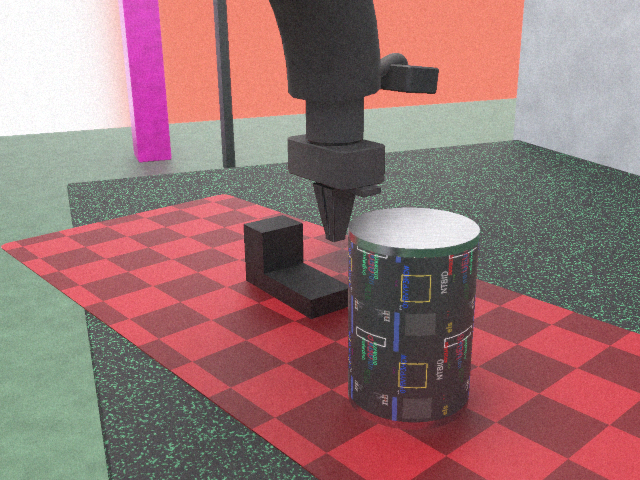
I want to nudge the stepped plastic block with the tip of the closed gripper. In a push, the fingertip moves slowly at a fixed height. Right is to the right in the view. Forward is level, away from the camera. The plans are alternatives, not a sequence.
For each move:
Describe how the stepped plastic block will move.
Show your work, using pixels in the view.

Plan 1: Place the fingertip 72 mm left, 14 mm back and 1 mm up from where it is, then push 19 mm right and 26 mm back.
Center of mass: (287, 266)
Path: (255, 244) to (274, 254)
The line of the push goes through the center of mass.
That leaves almost no lever to turn it.
Answer: It slides along with almost no turn.

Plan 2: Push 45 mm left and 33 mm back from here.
Center of mass: (287, 266)
Path: (335, 239) to (284, 252)
Looking along the push, its line passes 20 mm right of the center of mass.
Pushing on the right turns it counterclockwise.
Answer: It slides, and turns counterclockwise by about 15° (seen from above).

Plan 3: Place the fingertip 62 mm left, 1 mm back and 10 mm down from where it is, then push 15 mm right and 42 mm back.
Center of mass: (287, 266)
Path: (268, 251) to (281, 267)
Looking along the push, its line passes 1 mm right of the center of mass.
That leaves almost no lever to turn it.
Answer: It slides along with almost no turn.

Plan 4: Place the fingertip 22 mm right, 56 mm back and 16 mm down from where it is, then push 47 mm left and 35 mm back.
Center of mass: (287, 266)
Path: (362, 278) to (305, 296)
Looking along the push, its line passes 38 mm left of the center of mass.
Pushing on the left turns it clockwise.
Answer: It slides, and turns clockwise by about 35° (seen from above).

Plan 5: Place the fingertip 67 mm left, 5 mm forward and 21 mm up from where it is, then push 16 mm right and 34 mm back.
Center of mass: (287, 266)
Path: (261, 216) to (276, 228)
Looking along the push, its line passes 2 mm left of the center of mass.
That leaves almost no lever to turn it.
Answer: It slides along with almost no turn.

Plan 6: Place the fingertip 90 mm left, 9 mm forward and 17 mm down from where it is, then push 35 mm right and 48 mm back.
Center of mass: (287, 266)
Path: (239, 254) to (273, 273)
Looking along the push, its line passes 1 mm right of the center of mass.
That leaves almost no lever to turn it.
Answer: It slides along with almost no turn.
